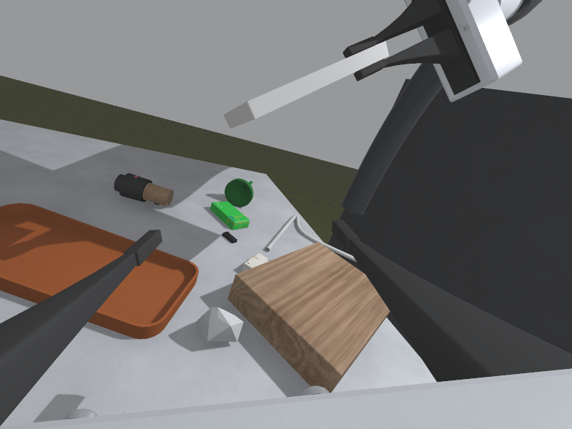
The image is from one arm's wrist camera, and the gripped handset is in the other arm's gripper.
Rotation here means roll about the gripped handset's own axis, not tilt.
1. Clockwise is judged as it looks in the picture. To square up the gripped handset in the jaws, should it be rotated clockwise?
no
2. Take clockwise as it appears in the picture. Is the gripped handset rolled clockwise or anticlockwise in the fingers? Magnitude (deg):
15° clockwise
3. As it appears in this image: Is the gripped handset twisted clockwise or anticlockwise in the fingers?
clockwise
